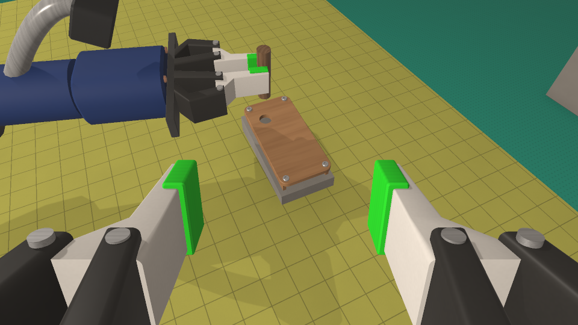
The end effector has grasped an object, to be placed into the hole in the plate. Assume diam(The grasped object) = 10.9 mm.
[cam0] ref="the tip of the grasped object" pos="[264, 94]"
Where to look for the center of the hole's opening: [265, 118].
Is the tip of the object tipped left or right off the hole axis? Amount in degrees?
Left, 1 deg
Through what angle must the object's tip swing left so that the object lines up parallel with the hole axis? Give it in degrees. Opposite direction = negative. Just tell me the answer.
-1
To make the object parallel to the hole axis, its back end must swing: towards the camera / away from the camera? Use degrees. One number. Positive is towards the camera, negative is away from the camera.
0
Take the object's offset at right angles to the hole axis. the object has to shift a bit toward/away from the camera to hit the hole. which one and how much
away, 2.5 mm
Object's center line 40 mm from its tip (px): [263, 56]
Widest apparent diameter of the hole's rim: 12 px
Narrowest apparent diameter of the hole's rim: 9 px
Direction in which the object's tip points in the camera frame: [-0.03, 0.60, 0.80]
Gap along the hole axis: 32.9 mm
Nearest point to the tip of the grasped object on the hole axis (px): [264, 92]
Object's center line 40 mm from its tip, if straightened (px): [262, 56]
